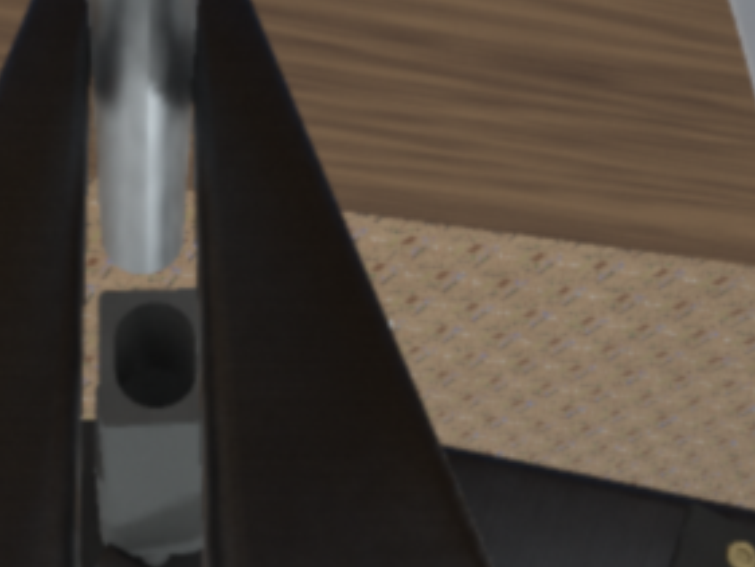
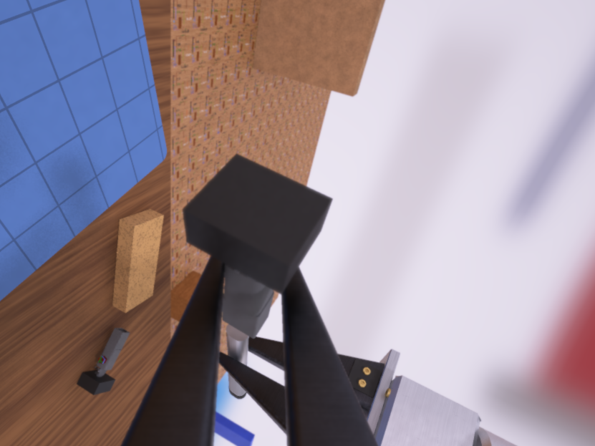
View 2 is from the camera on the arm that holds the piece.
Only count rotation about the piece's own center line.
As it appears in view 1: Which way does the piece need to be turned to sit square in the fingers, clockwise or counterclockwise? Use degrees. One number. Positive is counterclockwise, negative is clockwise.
-30.2
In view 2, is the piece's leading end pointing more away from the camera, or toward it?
away
